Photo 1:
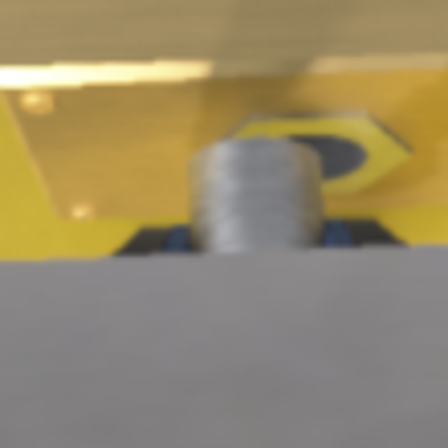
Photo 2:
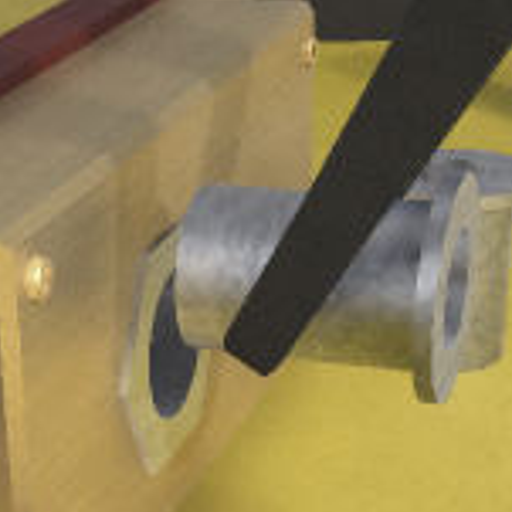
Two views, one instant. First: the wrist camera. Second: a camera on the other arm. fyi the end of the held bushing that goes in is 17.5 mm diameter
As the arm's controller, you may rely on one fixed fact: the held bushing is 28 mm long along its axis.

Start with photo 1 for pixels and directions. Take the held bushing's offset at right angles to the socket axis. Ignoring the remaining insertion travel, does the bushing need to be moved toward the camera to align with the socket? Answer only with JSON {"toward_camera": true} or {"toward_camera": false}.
{"toward_camera": false}
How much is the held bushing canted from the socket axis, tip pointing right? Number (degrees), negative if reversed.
-1
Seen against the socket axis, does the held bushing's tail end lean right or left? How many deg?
right, 1°
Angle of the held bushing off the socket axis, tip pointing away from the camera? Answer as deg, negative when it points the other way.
0
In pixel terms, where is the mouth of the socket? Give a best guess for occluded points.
(306, 159)
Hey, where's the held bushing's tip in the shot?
(253, 165)
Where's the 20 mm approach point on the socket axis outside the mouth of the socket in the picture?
(313, 293)
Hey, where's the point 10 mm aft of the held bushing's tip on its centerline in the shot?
(257, 236)
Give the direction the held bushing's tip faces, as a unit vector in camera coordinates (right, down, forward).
[-0.05, -0.92, 0.38]
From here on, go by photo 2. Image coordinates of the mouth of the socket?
(175, 343)
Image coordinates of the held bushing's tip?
(201, 265)
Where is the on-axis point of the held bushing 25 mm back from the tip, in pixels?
(432, 287)
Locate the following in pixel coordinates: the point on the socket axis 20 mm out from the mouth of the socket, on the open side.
(343, 361)
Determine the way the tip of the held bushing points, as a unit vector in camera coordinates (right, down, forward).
[-0.93, -0.15, 0.33]
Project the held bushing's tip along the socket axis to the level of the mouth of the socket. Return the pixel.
(149, 261)
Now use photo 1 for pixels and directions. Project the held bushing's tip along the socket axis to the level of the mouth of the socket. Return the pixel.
(252, 124)
